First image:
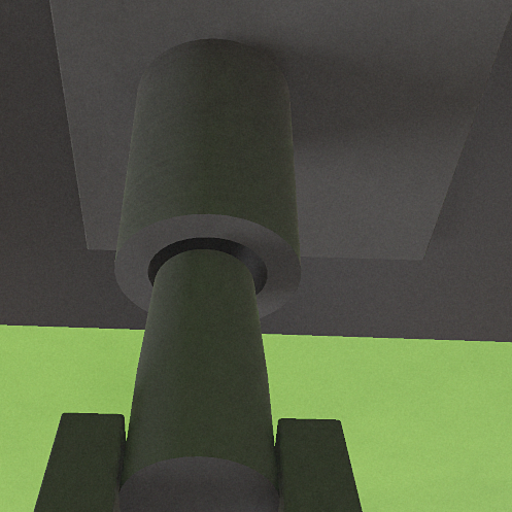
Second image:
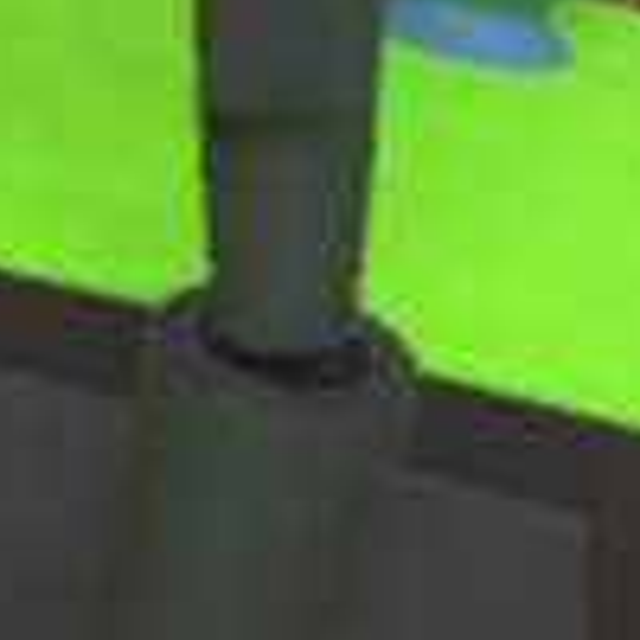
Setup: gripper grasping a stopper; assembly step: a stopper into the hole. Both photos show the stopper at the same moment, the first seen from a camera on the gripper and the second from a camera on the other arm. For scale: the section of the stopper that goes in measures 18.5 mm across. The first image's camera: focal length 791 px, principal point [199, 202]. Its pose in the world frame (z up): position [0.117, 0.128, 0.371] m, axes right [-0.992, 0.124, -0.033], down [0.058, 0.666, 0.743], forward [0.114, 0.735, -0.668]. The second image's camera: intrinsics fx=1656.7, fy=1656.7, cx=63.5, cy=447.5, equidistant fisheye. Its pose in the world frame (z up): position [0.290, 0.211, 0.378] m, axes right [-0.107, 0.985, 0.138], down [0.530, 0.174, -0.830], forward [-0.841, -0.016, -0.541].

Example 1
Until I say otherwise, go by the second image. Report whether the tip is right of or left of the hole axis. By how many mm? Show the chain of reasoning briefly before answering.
Tip at [284, 320], hole at [286, 343]
Gap along the axis ≈ 3.0 mm
Pushed straight in, it lands at [278, 343]
Its miss has a component of 8.0 px left
Scale that way ≈ 9.18 px/mm
Offset = 8.0 / 9.18 = 0.9 mm
=> left, 0.9 mm
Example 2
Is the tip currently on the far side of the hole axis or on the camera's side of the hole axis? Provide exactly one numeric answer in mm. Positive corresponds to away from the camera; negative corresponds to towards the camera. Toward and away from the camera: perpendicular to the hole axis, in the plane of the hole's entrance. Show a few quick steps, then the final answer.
The second image: tip at [284, 320], hole at [286, 343]
The first image: tip at [204, 286], hole at [207, 275]
Let g be the gap along the axis, d the offset away from the second image's camera, and s the offset to the right in the second image
s ≈ -0.9 mm
In the second image it looks 2.4 mm out along the axis: 0.89 g + 0.46 d = 2.4
In the first image it looks -0.5 mm across the axis (right is positive): 1.0 d + 0.02 s = -0.5
Solving: g = 2.9 mm, d = -0.5 mm
=> -0.5
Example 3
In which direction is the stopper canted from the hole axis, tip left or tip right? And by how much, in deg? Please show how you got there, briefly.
Tip at [284, 320]
20 mm back along its center line: [287, 145]
If it were straight, that would be at [322, 150]
The difference has a component of 36.0 px left
At about 9.75 px/mm, that's 36.0 / 9.75 = 3.7 mm
Its back end leans asin(3.7 / 20) = 11° that way, so its tip points right
=> right, 11 degrees
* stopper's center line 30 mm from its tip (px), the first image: [200, 448]
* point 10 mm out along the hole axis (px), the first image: [205, 327]
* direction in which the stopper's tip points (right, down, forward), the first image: [0.02, -0.61, 0.79]
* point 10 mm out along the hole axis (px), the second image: [305, 262]
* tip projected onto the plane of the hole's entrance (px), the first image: [204, 272]
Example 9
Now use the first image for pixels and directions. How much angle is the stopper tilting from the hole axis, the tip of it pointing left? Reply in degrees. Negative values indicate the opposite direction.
1
